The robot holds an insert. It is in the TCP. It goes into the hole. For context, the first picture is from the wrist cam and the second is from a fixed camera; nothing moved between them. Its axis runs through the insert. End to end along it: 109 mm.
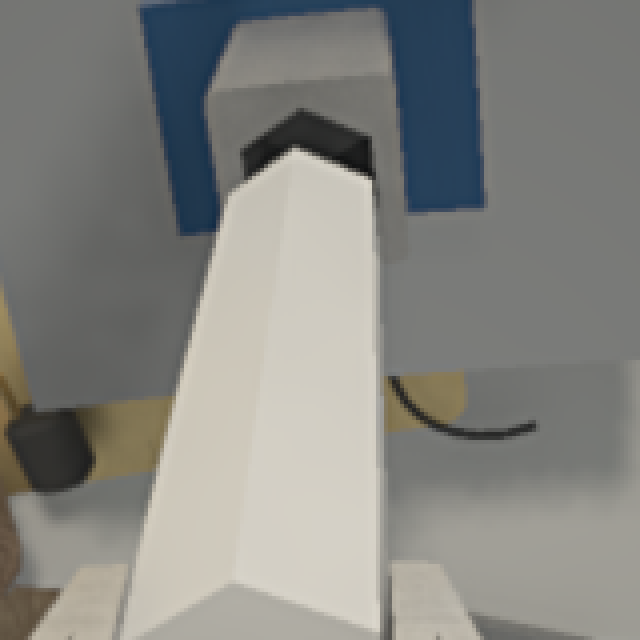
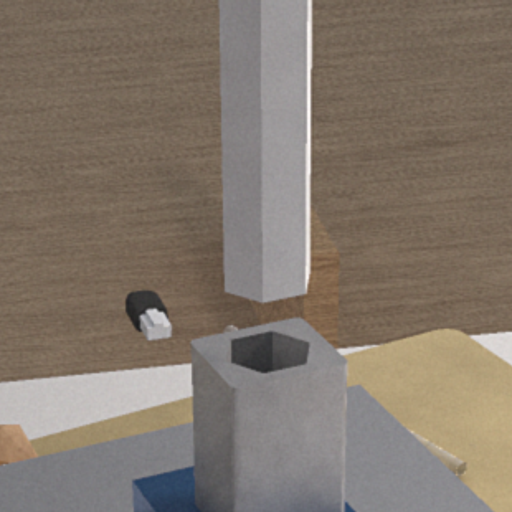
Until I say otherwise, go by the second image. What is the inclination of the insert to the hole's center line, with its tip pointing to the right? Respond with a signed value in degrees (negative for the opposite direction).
0
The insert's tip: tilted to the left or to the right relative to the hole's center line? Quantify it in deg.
0°
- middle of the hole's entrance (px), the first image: (309, 178)
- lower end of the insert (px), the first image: (304, 224)
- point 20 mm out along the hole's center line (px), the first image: (306, 218)
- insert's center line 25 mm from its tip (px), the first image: (297, 288)
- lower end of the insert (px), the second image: (267, 282)
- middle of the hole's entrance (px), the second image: (268, 351)
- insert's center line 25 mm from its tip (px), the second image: (266, 201)
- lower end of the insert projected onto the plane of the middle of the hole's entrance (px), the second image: (267, 351)
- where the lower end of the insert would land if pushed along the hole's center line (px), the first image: (309, 178)
